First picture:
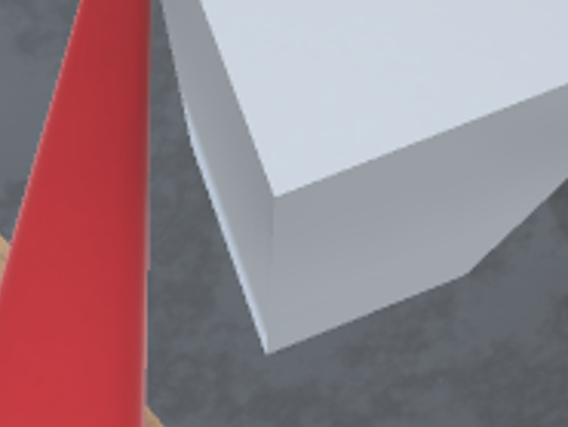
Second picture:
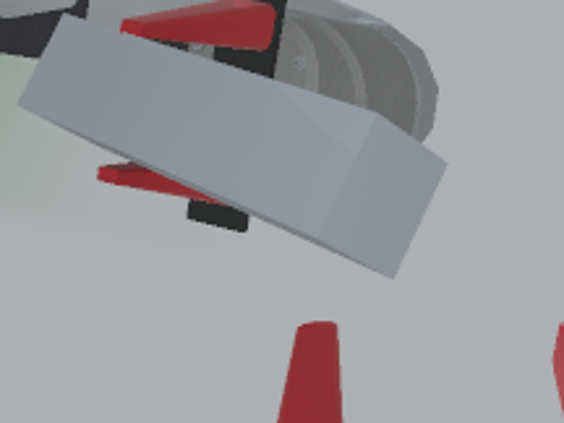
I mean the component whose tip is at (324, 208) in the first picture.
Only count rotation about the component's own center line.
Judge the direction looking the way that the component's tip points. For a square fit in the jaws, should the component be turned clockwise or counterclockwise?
clockwise
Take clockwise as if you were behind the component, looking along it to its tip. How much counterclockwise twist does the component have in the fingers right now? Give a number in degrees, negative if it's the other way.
20
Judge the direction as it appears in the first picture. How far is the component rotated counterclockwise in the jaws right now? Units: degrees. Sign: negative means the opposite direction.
20
